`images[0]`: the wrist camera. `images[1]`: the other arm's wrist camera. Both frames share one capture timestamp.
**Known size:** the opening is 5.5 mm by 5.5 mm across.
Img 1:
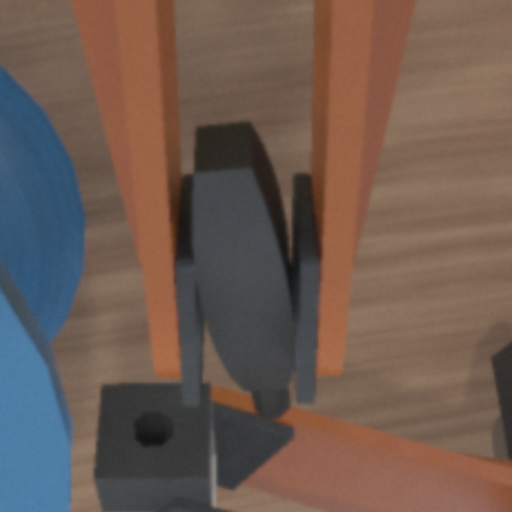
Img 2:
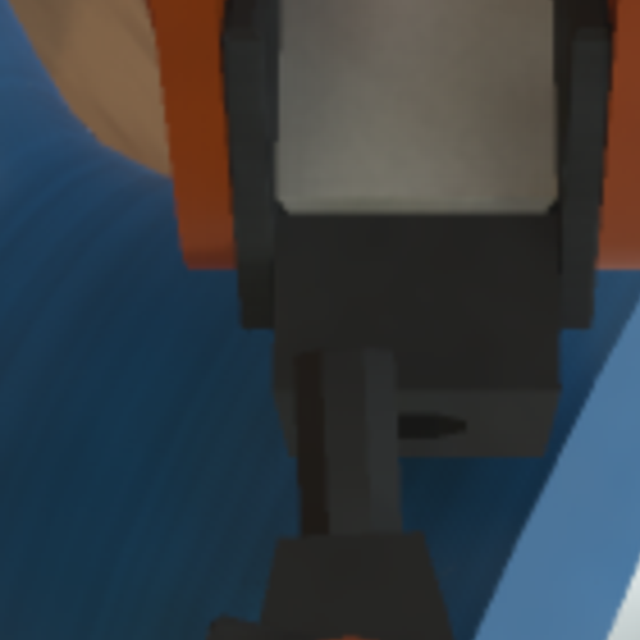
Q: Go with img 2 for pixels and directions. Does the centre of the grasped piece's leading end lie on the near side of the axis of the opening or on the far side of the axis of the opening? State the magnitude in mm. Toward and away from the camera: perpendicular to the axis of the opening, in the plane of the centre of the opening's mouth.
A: near side, 16 mm

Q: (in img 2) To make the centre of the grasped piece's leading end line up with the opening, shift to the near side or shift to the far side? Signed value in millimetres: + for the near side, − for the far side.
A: -16

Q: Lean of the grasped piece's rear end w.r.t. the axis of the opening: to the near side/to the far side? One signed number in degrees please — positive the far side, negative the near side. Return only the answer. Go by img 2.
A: 6

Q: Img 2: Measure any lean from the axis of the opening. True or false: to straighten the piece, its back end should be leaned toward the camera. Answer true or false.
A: true
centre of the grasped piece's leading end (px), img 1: [272, 404]
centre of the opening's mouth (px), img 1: [153, 429]
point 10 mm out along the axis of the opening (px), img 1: [146, 385]
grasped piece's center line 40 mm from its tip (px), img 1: [232, 196]
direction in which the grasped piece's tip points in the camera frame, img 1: [0.12, 0.53, 0.84]
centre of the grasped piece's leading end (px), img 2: [344, 355]
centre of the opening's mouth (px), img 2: [416, 426]
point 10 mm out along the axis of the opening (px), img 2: [416, 606]
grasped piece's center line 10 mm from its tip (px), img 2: [352, 565]
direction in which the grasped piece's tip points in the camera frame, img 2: [-0.05, -0.98, 0.18]
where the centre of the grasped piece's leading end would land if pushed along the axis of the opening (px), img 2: [344, 346]
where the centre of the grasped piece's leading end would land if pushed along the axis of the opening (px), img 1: [272, 406]
